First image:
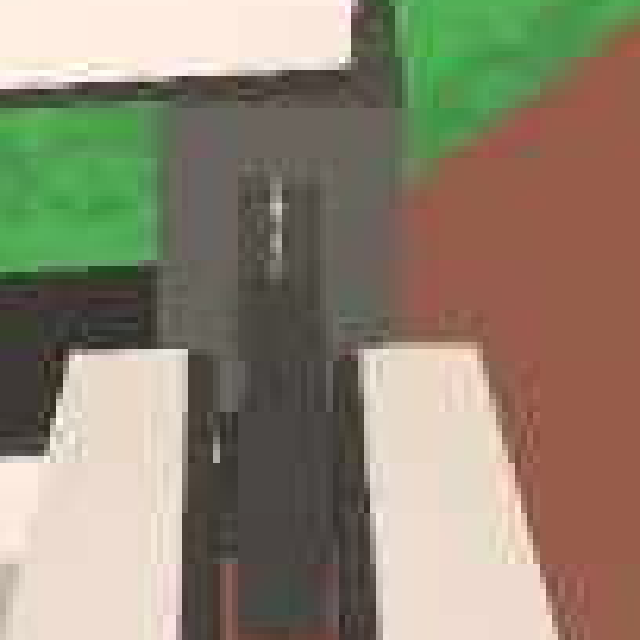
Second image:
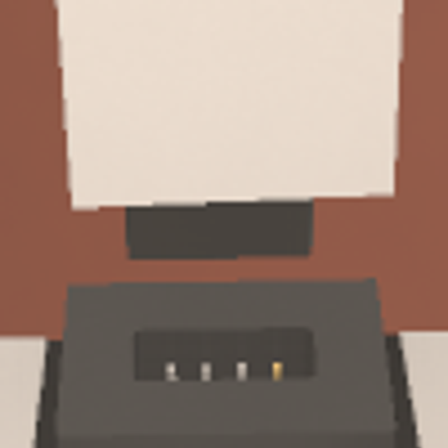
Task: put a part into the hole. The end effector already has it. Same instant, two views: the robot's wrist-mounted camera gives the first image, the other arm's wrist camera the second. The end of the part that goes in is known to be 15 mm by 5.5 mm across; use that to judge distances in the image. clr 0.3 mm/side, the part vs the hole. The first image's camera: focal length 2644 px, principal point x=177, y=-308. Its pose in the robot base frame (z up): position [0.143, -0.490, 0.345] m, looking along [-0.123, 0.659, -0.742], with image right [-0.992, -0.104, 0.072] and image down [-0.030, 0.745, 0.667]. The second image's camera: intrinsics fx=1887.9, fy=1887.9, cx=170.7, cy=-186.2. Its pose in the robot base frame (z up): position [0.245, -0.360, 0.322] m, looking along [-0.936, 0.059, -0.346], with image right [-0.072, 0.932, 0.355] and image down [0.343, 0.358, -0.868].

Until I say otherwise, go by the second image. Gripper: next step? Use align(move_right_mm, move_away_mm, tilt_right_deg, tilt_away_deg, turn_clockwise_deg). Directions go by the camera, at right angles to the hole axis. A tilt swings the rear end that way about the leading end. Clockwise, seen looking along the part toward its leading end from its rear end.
align(0.1, 0.0, 0, 0, 0)
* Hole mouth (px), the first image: x=277, y=272
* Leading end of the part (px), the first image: x=280, y=366
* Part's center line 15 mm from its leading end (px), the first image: x=284, y=500
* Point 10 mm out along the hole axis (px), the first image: x=279, y=348
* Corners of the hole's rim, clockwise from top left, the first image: x=238, y=178, x=321, y=179, x=315, y=363, x=235, y=361
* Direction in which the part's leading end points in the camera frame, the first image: [0.02, -0.33, 0.94]
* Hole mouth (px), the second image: x=223, y=353
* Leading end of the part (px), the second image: x=219, y=239
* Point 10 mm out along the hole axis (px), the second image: x=221, y=262
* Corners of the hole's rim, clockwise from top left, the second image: x=133, y=330, x=313, y=327, x=317, y=378, x=131, y=381
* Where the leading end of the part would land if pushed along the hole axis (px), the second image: x=221, y=353
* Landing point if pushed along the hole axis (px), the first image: x=277, y=270
